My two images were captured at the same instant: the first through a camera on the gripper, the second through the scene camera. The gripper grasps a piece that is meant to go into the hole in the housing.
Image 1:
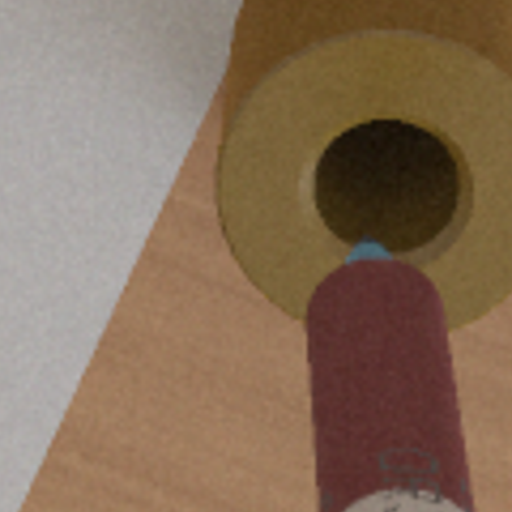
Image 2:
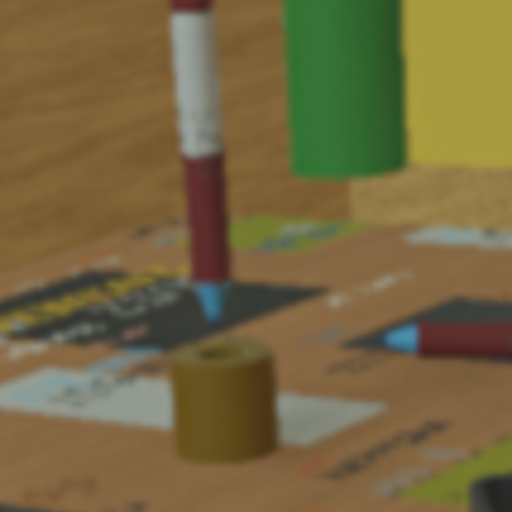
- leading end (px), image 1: (366, 241)
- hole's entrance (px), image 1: (386, 194)
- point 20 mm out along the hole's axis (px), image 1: (385, 315)
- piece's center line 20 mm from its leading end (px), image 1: (380, 370)
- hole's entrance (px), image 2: (221, 352)
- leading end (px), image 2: (216, 328)
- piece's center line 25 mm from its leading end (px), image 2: (208, 229)
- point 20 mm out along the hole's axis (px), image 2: (217, 272)
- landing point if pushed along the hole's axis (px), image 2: (217, 350)
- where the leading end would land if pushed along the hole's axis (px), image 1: (367, 209)

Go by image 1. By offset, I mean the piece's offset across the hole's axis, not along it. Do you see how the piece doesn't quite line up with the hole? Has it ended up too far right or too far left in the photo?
It's ended up too far left.

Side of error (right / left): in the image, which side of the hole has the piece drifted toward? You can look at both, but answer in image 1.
Left

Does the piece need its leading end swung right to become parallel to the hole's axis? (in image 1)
yes

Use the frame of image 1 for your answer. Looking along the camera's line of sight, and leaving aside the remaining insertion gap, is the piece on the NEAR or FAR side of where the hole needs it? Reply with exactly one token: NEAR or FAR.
FAR

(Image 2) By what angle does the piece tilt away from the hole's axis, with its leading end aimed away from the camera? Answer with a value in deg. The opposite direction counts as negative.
3

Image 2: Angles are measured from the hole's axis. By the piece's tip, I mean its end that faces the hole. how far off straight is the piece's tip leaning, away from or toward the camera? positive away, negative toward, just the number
+3°

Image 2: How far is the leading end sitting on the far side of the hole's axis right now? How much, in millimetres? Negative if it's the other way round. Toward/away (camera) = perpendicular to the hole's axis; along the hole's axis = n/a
1.7

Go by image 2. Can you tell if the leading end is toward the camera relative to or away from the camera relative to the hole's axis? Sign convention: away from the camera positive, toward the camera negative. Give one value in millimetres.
1.7
